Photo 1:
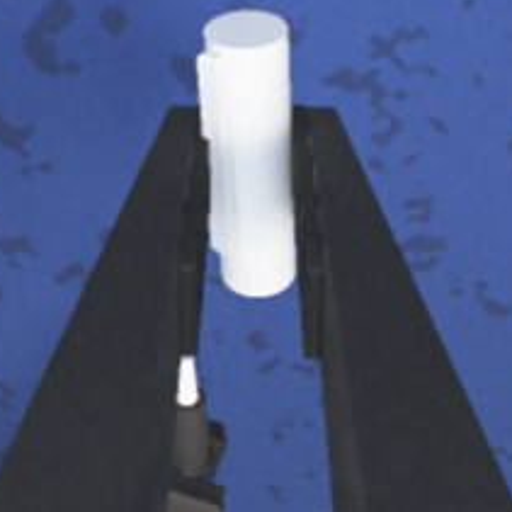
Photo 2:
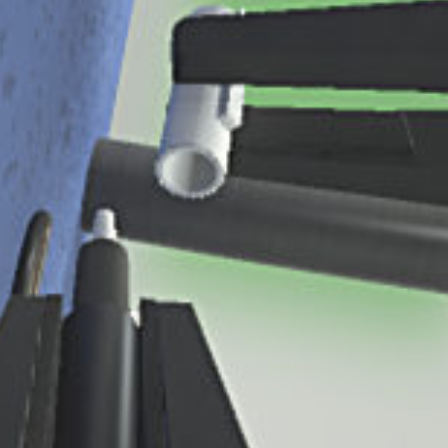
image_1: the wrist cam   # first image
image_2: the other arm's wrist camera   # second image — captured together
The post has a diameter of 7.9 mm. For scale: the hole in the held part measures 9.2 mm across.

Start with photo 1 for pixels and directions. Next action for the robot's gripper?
Swing the held part's rear end 3° right and 8° farther from the camera, pivoting on its leading end. Shift the held part 12 mm left and 14 mm farther from the camera. Then slide it straight on.
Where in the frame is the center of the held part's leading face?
[258, 271]
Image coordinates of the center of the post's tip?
[186, 357]
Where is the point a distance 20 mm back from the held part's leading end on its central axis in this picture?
[252, 167]
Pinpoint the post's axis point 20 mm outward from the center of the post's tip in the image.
[184, 261]
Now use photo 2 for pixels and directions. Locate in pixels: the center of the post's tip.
[104, 215]
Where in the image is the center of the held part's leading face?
[189, 172]
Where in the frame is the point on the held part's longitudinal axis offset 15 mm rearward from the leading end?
[198, 117]
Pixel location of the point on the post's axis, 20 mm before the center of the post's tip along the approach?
[107, 133]
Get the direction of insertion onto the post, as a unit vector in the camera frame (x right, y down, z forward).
[-0.06, 0.64, -0.77]
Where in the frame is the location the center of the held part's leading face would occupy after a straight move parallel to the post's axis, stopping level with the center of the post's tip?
[195, 284]
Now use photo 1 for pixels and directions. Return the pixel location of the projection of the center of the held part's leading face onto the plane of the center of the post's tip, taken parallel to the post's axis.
[256, 414]
